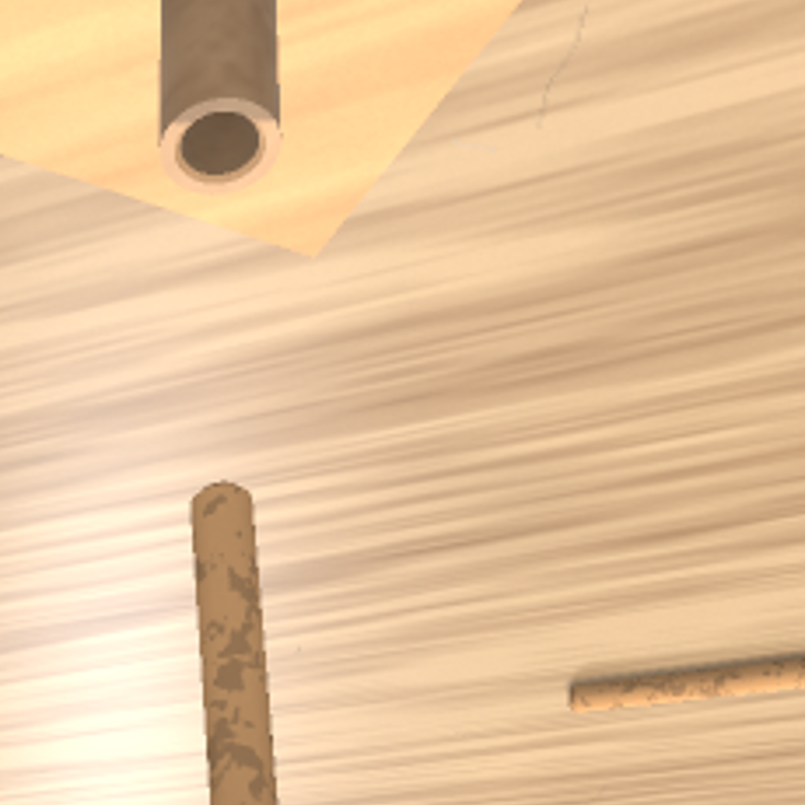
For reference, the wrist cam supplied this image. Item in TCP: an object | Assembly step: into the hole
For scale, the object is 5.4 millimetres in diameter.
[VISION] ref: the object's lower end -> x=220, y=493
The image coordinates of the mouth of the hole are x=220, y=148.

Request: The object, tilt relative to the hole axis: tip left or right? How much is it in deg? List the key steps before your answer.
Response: Tip at x=220, y=493
20 mm back along its center line: x=236, y=699
If it were straight, that would be at x=223, y=695
The difference has a component of 12.6 px right
At about 12.2 px/mm, that's 12.6 / 12.2 = 1.0 mm
Its rear end leans asin(1.0 / 20) = 3° that way, so its tip points left
Answer: left, 3 degrees
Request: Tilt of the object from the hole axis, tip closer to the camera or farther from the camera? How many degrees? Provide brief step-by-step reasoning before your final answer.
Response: If it were straight, the object would be seen about 55° from end-on
It's seen about 57° from end-on
Its rear end leans 57 - 55 = 2° farther from the camera, so its tip points closer to the camera
Answer: closer, 2 degrees
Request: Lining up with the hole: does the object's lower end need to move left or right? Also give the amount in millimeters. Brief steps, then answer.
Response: Tip at x=220, y=493, hole at x=220, y=148
Gap along the axis ≈ 37.1 mm
Pushed straight in, it lands at x=215, y=171
Its miss has a component of 4.4 px left
Scale that way ≈ 10.62 px/mm
Offset = 4.4 / 10.62 = 0.4 mm
Answer: right, 0.4 mm
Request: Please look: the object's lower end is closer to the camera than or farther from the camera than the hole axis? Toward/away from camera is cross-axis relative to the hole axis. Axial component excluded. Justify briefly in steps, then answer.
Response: Tip at x=220, y=493, hole at x=220, y=148
Gap along the axis ≈ 37.1 mm
Pushed straight in, it lands at x=215, y=171
Its miss has a component of 23.0 px farther from the camera
Scale that way ≈ 8.31 px/mm
Offset = 23.0 / 8.31 = 2.8 mm
Answer: farther
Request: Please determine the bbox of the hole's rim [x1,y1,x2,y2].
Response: [180, 115, 259, 179]
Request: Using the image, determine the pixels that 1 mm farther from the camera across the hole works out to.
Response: 8.5
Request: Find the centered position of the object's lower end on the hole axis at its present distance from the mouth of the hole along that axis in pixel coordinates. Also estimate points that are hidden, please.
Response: x=225, y=473
